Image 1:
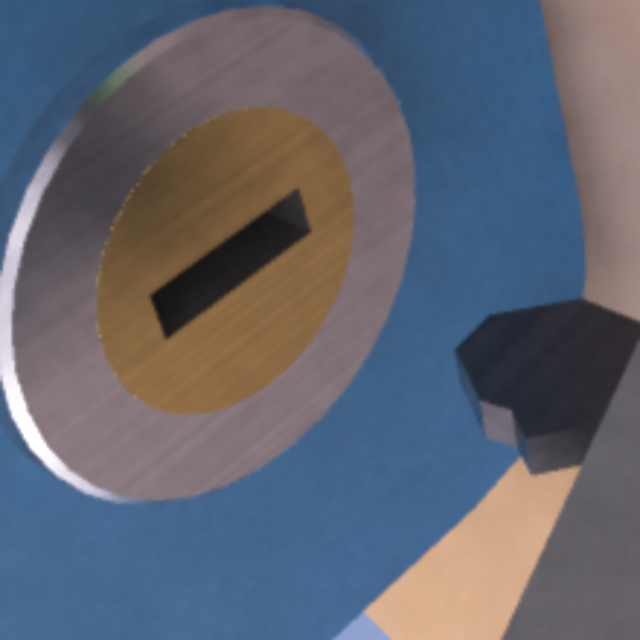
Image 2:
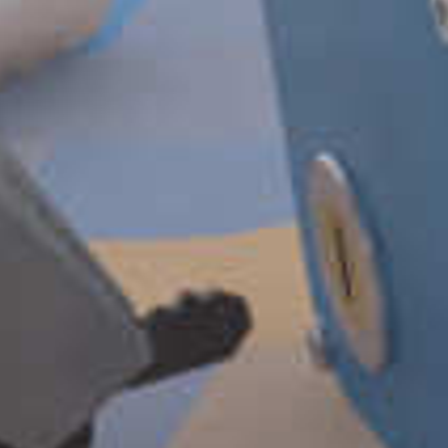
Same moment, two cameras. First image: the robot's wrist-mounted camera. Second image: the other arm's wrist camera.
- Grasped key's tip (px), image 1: (474, 350)
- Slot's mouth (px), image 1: (232, 261)
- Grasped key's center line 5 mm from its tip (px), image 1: (565, 388)
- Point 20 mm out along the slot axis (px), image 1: (569, 412)
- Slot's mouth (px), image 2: (344, 264)
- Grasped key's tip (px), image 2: (248, 310)
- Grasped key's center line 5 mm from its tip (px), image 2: (202, 324)
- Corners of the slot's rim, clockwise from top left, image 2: (334, 221), (341, 229), (354, 307), (346, 298)
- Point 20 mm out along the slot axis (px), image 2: (156, 312)
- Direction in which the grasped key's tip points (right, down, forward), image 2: [0.93, -0.28, 0.25]
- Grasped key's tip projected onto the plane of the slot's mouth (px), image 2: (338, 287)
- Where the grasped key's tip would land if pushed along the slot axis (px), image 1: (322, 283)

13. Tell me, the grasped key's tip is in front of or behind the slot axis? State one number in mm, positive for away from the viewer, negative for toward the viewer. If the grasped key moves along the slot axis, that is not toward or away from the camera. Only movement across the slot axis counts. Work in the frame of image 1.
6.0

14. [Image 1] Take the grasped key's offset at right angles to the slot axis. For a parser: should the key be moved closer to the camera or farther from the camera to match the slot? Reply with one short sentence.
It should be moved closer to the camera.

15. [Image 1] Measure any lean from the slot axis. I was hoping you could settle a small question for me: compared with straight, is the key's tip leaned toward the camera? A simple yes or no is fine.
Yes

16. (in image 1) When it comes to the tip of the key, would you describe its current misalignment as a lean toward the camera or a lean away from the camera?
Toward

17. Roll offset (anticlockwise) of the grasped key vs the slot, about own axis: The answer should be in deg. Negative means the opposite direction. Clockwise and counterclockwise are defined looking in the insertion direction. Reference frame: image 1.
0.0

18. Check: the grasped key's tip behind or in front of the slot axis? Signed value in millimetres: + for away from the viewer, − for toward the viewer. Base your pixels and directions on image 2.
5.6

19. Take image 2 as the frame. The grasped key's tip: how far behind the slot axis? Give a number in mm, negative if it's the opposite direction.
5.6
